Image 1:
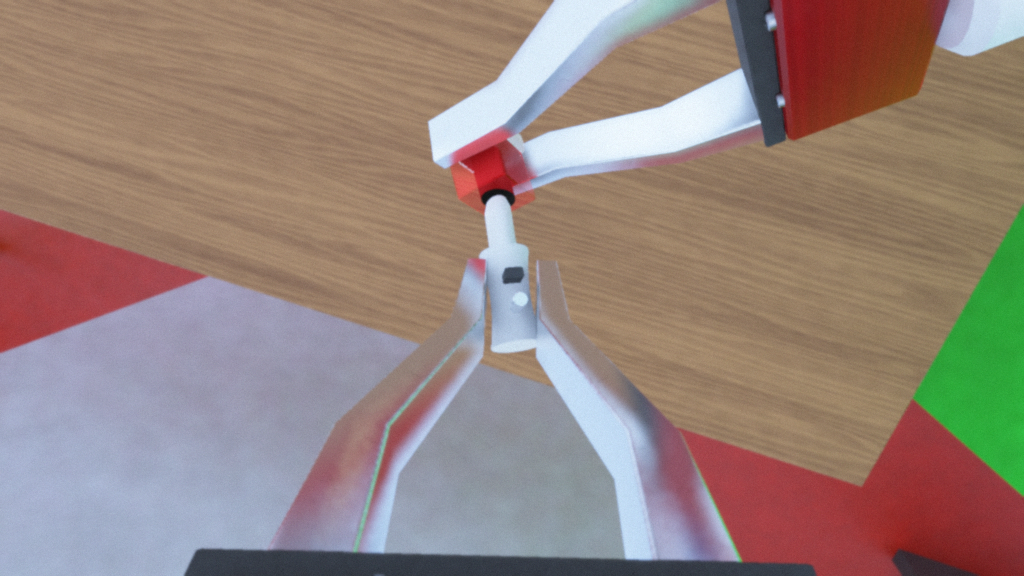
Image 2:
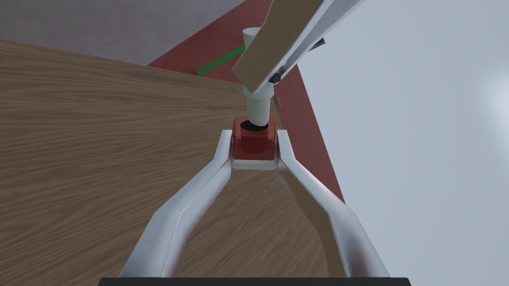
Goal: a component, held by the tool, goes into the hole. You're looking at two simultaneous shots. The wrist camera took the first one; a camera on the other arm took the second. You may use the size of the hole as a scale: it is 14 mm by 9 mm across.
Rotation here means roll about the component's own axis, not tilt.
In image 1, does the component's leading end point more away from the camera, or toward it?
away

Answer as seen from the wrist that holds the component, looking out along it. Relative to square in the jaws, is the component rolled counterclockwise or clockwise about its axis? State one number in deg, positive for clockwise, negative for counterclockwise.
+9
